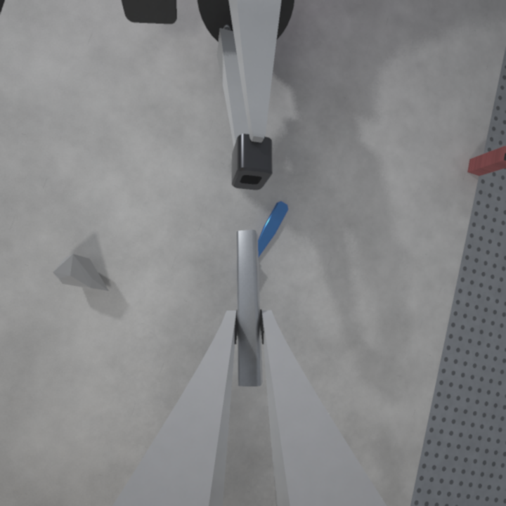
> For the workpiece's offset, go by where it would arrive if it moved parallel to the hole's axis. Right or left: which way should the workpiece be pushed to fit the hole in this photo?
It should be pushed to the right.
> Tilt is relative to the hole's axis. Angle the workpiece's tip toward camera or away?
toward
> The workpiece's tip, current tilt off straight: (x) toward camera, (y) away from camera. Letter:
y
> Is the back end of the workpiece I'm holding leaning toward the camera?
Yes.
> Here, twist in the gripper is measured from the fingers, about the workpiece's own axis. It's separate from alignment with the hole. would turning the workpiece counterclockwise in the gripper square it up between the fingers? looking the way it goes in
no
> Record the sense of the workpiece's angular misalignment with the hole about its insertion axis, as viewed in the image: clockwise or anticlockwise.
anticlockwise
